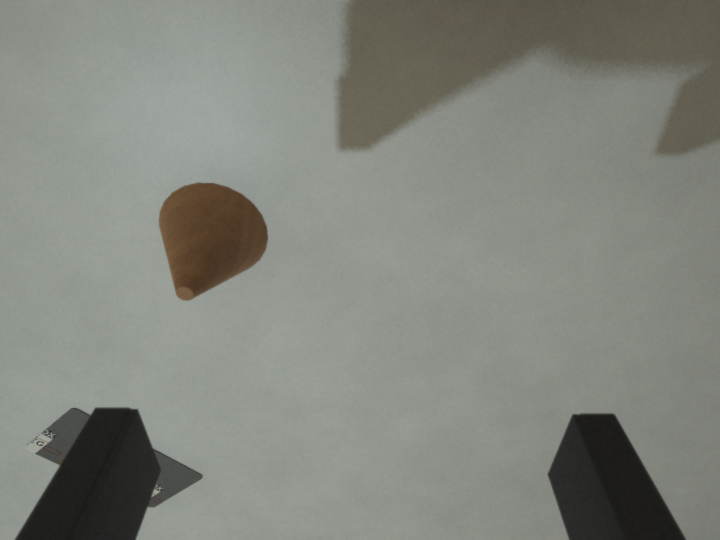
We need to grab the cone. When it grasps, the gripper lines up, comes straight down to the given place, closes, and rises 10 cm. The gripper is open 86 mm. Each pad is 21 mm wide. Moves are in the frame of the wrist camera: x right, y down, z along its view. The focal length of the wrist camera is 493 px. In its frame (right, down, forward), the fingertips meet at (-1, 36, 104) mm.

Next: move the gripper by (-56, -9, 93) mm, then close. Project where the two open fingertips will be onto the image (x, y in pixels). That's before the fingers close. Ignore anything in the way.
(109, 337) and (325, 340)

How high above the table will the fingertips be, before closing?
25 mm

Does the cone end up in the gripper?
No.

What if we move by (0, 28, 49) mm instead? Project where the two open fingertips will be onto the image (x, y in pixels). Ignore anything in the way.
(218, 474) and (494, 478)

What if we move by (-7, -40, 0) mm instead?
(118, 248) and (526, 253)
